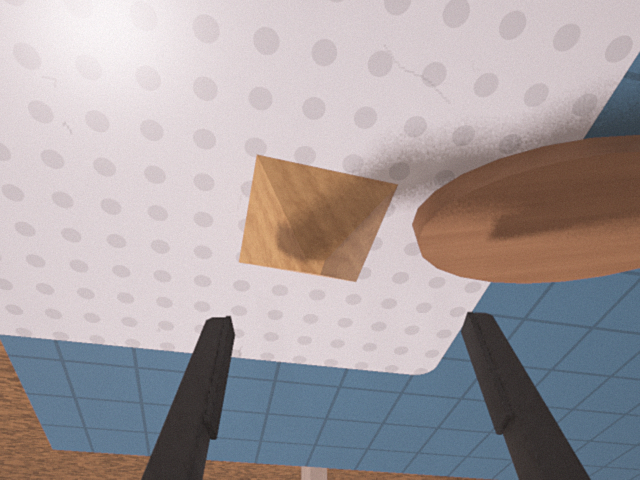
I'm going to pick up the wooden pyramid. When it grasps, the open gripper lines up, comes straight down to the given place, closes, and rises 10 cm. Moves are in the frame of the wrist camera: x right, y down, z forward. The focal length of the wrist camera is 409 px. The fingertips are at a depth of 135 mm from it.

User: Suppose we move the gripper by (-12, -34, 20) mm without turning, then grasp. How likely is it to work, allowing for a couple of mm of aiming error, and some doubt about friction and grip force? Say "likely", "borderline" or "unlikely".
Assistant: unlikely

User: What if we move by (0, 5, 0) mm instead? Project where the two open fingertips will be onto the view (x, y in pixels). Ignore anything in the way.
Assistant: (233, 340) and (463, 337)

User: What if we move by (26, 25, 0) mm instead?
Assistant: (311, 400) and (541, 396)

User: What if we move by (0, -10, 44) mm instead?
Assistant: (254, 280) and (428, 278)

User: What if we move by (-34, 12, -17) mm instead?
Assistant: (102, 380) and (365, 375)

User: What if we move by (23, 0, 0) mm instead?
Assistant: (304, 324) and (534, 321)

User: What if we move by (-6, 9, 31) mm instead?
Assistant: (233, 330) and (420, 327)

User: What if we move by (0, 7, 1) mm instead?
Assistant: (234, 344) and (462, 340)
